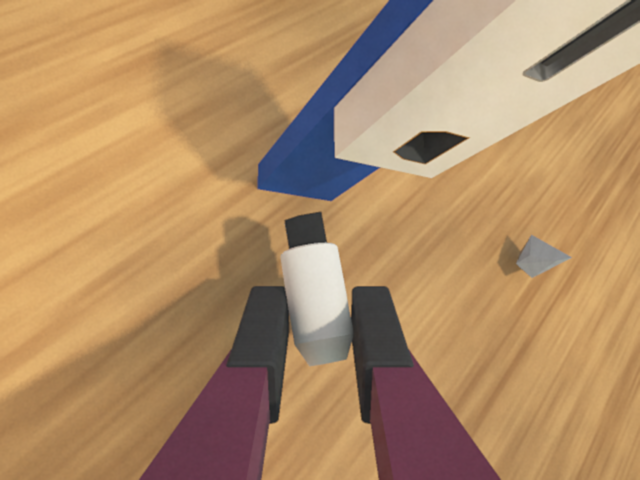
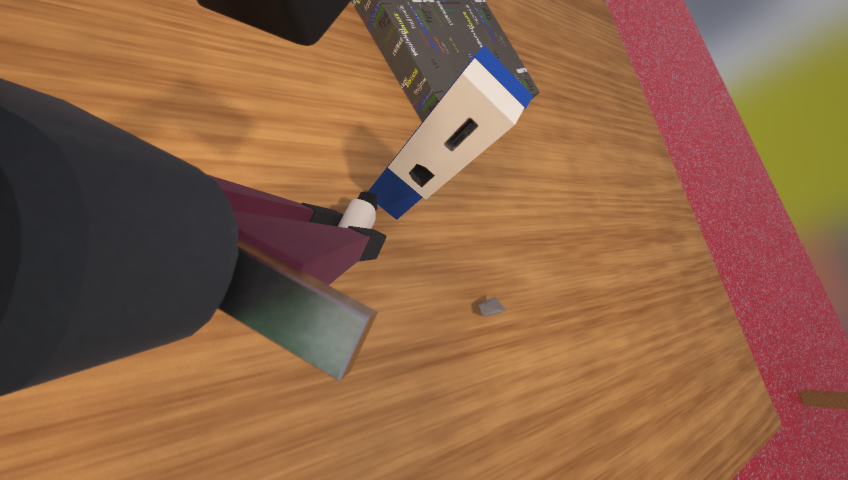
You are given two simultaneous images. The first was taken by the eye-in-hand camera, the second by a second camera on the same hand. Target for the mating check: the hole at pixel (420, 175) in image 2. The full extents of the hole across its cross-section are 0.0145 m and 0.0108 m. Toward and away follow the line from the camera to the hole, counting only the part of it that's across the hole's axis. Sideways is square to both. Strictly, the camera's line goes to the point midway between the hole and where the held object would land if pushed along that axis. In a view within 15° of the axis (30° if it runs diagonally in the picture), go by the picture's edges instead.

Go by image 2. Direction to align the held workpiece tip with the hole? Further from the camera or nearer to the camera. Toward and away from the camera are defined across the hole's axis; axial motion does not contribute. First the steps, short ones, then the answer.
Image 2: leading end at [369, 199], hole at [420, 175]
Image 1: leading end at [303, 221], hole at [426, 147]
Let g be the gap along the axis, d the offset away from image 2's camera, and s the offset to the right in image 2
s ≈ -15.1 mm
In image 2 it looks 30.9 mm out along the axis: 0.76 g + 0.65 d + 0.03 s = 30.9
In image 1 it looks -35.9 mm across the axis (right is positive): -0.61 d + 0.79 s = -35.9
Solving: g = 7.6 mm, d = 39.3 mm
Final answer: nearer
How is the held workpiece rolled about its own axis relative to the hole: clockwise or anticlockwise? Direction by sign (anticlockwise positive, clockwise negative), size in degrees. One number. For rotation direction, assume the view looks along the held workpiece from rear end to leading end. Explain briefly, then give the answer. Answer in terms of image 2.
Across its leading end, its midline runs from [361, 196] to [377, 201]
Matched to the hole, that would run from [362, 194] to [376, 203]
So it's rolled about 26° anticlockwise
Final answer: 26
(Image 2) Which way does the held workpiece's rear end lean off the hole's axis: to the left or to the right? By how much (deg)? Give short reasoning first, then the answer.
Leading end at [369, 199]
20 mm back along its center line: [356, 223]
If it were straight, that would be at [351, 221]
The difference has a component of 5.6 px to the right
At about 1.7 px/mm, that's 5.6 / 1.7 = 3.3 mm
Its rear end leans asin(3.3 / 20) = 9° that way, so its leading end points to the left
Final answer: 9° right
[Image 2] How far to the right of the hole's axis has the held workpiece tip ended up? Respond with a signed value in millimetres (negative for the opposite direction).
-15.1
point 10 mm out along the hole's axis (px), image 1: [429, 188]
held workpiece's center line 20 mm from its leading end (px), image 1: [315, 289]
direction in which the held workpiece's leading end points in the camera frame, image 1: [-0.17, -0.95, 0.24]
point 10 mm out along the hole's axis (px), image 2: [412, 186]
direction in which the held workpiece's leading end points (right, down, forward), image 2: [0.29, -0.80, 0.53]
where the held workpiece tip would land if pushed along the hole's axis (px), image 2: [376, 190]
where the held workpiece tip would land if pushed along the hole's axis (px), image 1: [303, 195]
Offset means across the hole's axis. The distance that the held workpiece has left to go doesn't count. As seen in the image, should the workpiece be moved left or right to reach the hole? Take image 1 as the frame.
Right
